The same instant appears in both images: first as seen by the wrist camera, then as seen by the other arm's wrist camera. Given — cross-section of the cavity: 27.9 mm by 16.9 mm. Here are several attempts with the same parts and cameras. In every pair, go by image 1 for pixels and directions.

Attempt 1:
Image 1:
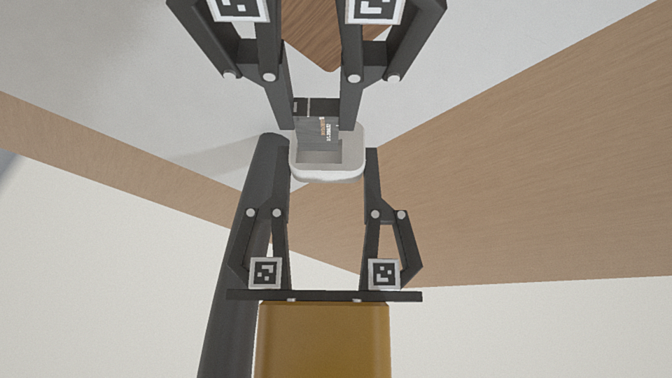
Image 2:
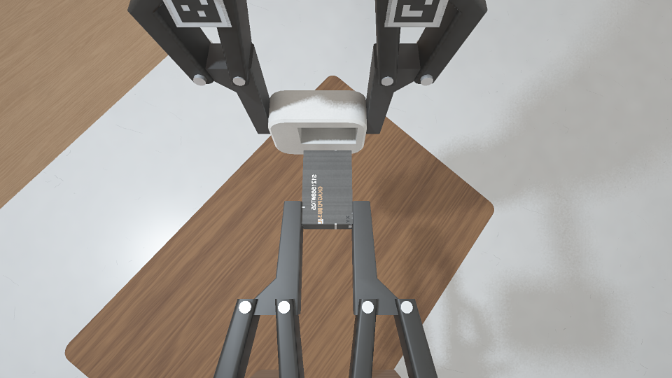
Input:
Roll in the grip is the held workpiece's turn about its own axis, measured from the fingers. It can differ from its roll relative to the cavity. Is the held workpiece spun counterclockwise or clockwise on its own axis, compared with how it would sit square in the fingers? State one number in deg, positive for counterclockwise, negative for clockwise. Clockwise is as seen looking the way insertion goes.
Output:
0

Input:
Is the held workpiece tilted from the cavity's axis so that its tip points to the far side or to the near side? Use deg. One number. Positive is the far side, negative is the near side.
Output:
0

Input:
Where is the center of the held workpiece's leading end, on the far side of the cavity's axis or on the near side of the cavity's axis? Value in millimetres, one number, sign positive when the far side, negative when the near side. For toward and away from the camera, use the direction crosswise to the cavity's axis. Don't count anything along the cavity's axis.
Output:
0.0
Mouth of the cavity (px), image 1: (319, 150)
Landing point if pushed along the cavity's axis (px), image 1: (319, 150)
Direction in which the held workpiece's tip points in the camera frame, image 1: [-0.01, 0.37, 0.93]
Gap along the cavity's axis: 9.9 mm

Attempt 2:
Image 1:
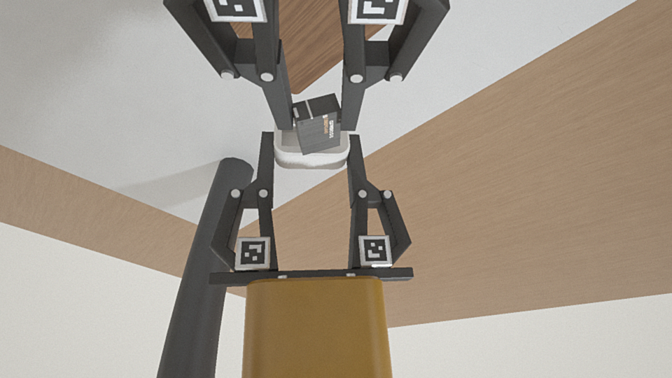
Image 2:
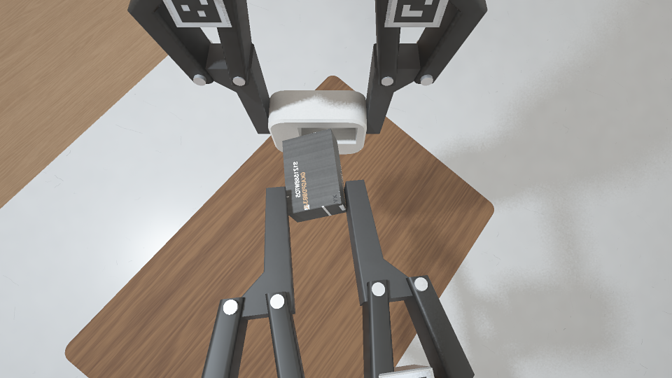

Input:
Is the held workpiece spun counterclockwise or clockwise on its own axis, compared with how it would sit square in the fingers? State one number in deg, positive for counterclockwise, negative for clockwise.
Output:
18

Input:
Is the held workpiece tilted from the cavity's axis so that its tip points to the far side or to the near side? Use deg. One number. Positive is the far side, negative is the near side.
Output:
8

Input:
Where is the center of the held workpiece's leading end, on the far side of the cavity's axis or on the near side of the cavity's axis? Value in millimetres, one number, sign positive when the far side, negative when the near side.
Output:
-10.4
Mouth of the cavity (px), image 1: (304, 135)
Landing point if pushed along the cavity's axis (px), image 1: (317, 150)
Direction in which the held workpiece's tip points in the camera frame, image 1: [-0.01, 0.37, 0.93]
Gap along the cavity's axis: 8.2 mm

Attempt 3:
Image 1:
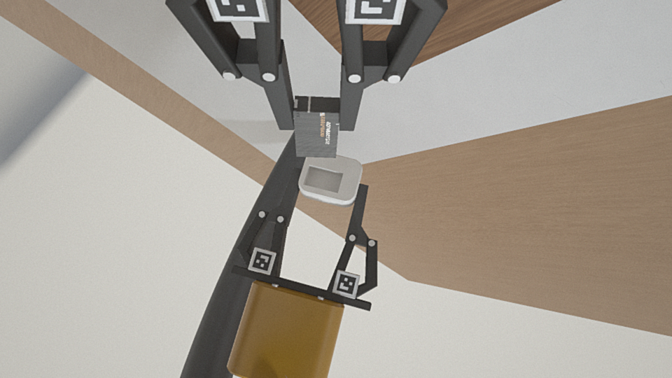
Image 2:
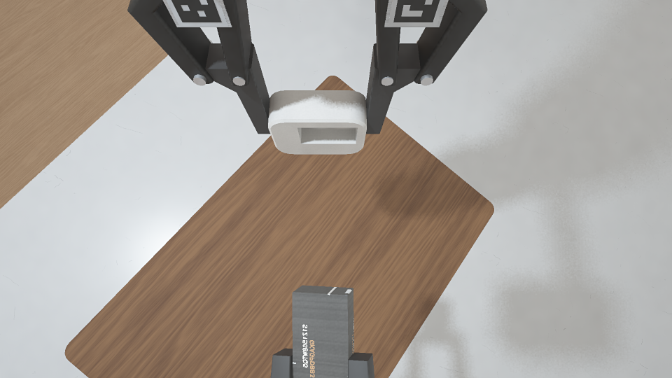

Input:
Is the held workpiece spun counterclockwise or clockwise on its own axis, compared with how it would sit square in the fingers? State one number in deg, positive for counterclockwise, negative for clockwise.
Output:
0

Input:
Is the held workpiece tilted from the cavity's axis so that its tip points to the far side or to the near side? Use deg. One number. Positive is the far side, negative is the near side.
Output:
-15

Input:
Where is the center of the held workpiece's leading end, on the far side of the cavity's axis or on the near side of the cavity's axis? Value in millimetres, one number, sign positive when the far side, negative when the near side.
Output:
-7.3
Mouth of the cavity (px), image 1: (323, 178)
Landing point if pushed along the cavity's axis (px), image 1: (322, 187)
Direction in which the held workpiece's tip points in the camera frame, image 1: [-0.05, 0.54, 0.84]
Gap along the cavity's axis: 71.7 mm

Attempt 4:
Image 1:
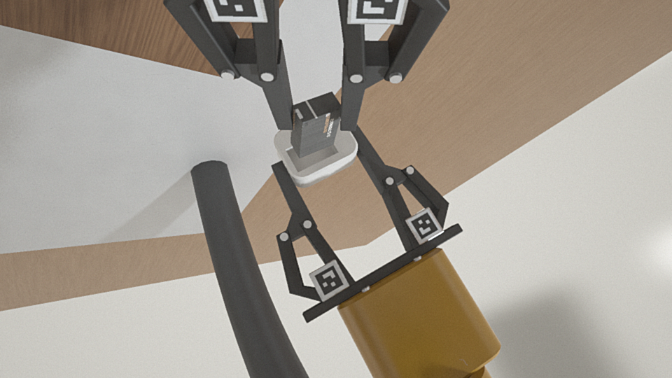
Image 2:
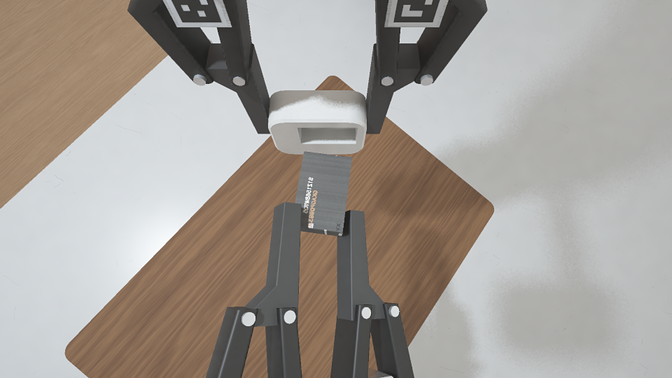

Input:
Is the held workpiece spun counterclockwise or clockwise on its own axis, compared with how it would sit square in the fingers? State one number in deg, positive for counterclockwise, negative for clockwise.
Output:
30

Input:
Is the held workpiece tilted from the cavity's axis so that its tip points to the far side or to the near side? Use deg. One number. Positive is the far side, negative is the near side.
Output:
-4

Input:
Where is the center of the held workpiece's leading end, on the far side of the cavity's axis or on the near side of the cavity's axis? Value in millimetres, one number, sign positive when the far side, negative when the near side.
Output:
-1.5
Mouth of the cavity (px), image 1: (312, 151)
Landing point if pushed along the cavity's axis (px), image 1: (312, 153)
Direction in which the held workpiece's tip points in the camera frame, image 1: [-0.14, 0.40, 0.90]
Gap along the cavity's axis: 12.6 mm

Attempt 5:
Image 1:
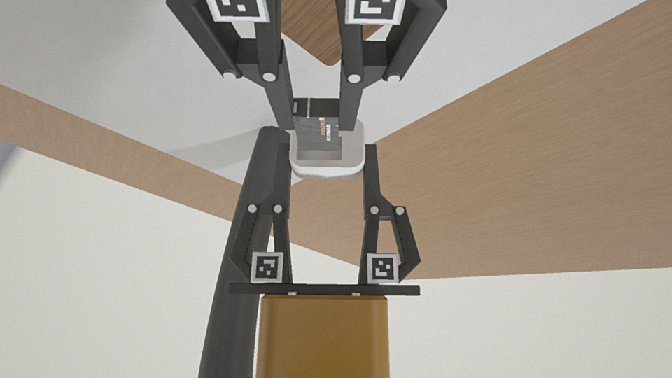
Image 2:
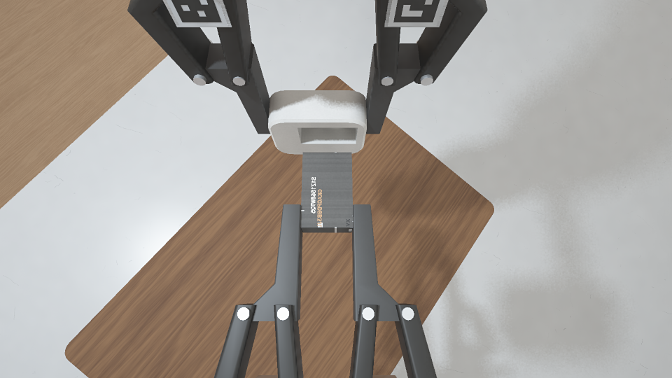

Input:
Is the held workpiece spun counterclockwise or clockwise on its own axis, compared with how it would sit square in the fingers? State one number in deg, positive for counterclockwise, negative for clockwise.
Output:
0

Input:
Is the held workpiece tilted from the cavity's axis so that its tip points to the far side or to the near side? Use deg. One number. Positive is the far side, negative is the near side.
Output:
0

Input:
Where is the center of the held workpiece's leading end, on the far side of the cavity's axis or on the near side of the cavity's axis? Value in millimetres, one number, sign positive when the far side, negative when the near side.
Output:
-2.5
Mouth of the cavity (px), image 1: (319, 147)
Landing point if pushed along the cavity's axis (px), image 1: (319, 151)
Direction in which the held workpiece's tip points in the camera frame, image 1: [-0.01, 0.35, 0.94]
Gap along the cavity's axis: 12.0 mm

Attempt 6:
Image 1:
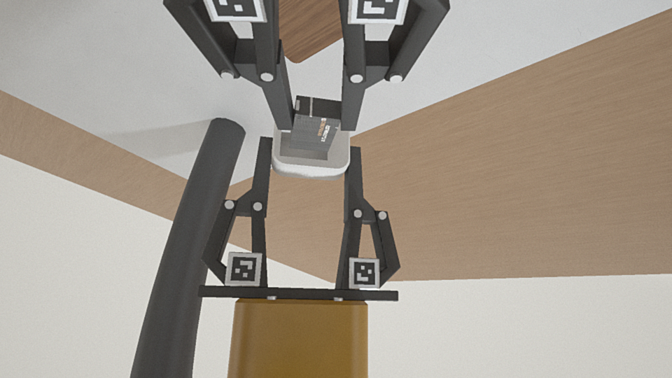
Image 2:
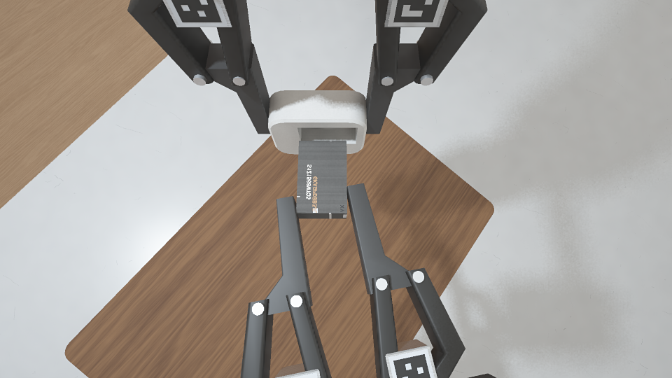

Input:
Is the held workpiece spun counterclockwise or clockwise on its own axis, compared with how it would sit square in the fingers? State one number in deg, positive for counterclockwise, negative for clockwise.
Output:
0

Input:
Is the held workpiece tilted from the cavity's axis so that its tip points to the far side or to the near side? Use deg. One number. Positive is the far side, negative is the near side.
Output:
0
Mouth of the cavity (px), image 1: (304, 145)
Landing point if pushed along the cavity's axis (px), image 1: (308, 145)
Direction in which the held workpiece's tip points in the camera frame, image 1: [-0.20, 0.35, 0.92]
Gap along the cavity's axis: 5.1 mm
